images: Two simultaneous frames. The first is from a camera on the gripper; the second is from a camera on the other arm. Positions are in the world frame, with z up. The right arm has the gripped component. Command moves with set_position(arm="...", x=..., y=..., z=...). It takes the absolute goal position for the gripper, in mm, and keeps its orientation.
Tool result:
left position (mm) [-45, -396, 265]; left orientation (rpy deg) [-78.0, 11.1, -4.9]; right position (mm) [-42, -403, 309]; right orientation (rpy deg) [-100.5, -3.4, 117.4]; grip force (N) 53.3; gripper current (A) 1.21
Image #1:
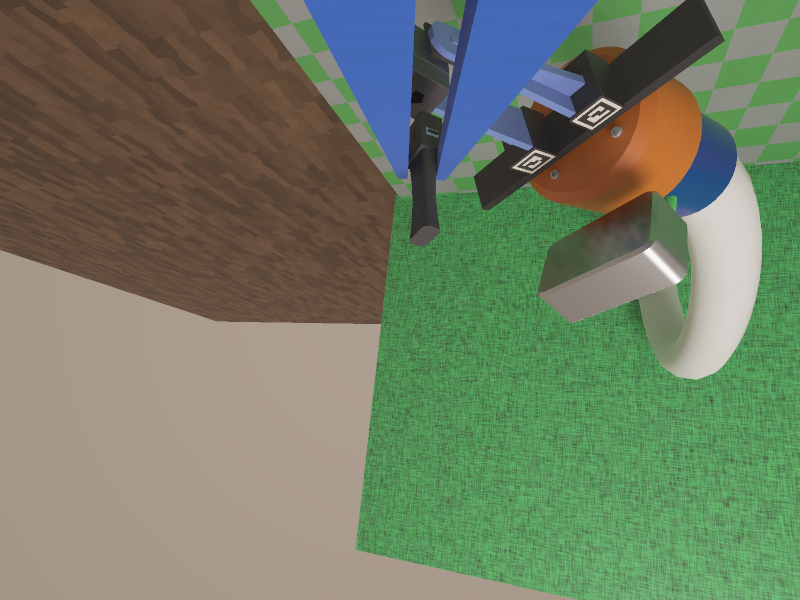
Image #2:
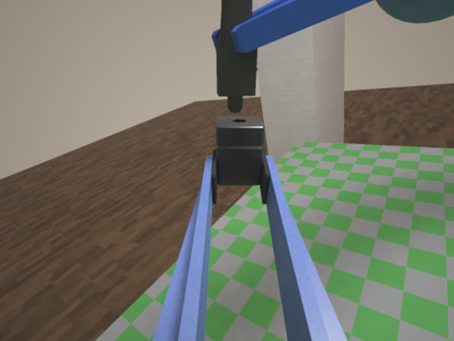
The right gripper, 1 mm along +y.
set_position(arm="right", x=-42, y=-402, z=309)
